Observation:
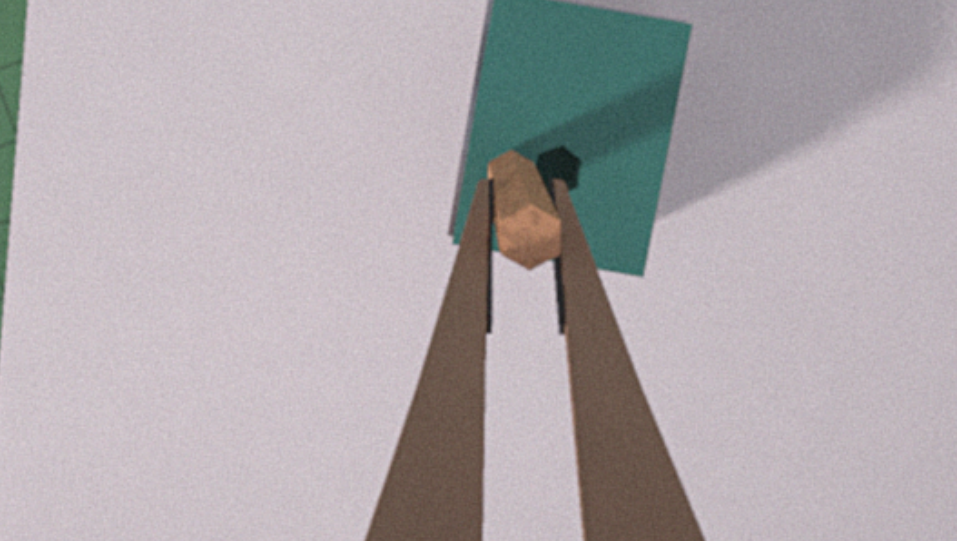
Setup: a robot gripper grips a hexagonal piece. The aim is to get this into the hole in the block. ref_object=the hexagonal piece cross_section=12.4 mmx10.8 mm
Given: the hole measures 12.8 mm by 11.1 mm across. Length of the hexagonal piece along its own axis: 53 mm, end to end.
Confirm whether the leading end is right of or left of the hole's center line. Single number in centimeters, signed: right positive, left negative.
-1.15
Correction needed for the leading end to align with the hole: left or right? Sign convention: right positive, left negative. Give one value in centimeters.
+1.15
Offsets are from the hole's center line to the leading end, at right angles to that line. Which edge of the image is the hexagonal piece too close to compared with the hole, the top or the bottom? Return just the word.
bottom
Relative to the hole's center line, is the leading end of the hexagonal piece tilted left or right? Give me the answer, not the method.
left
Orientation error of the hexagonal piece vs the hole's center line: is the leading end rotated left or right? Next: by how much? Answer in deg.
left, 3°
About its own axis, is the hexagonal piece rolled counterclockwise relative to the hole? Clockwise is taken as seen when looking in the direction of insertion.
yes
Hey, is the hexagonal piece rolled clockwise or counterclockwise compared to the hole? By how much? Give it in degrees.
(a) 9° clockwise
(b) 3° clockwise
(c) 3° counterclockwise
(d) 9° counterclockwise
d
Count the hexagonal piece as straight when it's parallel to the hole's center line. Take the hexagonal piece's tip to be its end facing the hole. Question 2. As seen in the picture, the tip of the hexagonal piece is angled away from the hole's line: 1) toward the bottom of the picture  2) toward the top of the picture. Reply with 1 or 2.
2
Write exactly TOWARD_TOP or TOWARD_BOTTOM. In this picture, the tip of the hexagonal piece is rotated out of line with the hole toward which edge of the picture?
TOWARD_TOP
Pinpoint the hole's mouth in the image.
(558, 170)
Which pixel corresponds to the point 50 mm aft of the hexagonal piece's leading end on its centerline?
(528, 233)
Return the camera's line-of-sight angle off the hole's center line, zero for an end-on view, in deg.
9°
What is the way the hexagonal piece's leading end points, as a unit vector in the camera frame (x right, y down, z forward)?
[-0.03, -0.16, 0.99]
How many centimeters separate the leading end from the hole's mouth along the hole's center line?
Hard to tell from nearly end-on: probably 0.00 to 1.00 cm. A look from the side would help.
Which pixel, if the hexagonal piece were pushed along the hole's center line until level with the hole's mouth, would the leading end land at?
(510, 174)
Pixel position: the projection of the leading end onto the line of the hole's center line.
(558, 171)
